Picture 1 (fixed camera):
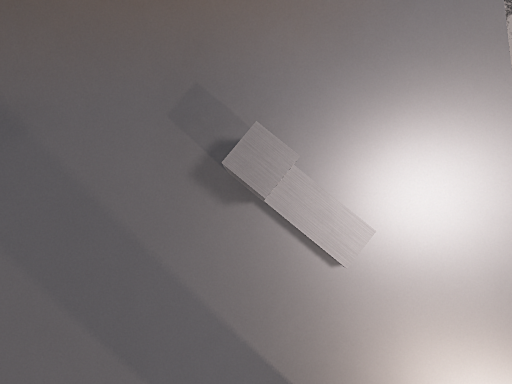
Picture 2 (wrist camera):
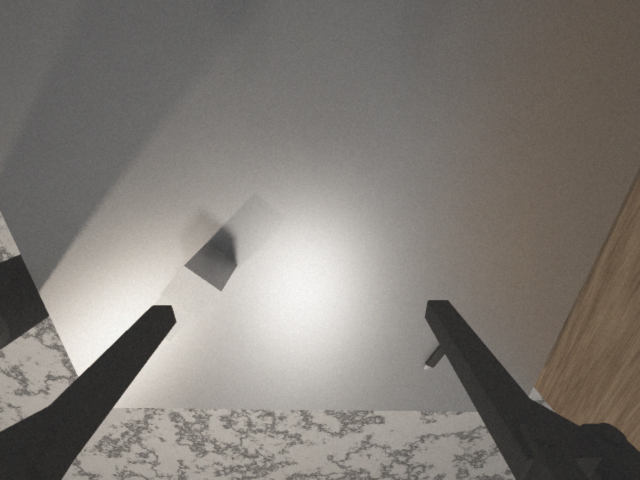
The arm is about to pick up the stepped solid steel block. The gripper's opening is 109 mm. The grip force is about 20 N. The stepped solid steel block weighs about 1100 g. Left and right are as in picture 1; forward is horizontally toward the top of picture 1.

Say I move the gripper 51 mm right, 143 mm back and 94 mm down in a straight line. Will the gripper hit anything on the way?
No.
